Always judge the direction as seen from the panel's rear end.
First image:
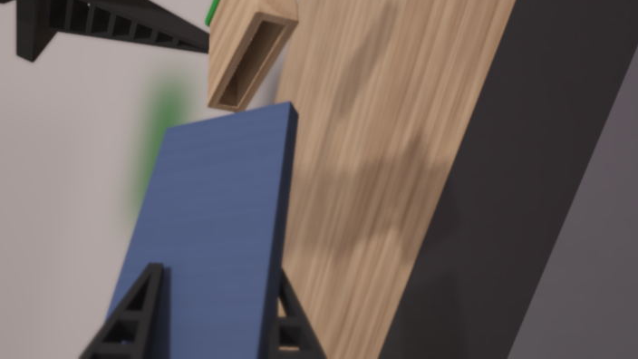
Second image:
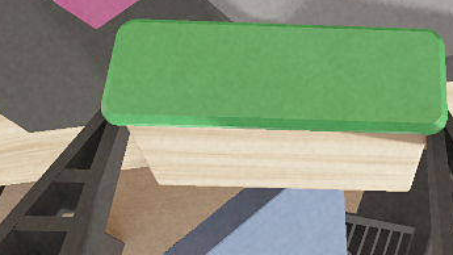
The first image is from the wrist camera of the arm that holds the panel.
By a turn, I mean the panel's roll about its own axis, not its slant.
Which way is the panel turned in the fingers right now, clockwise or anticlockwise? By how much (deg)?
28° anticlockwise
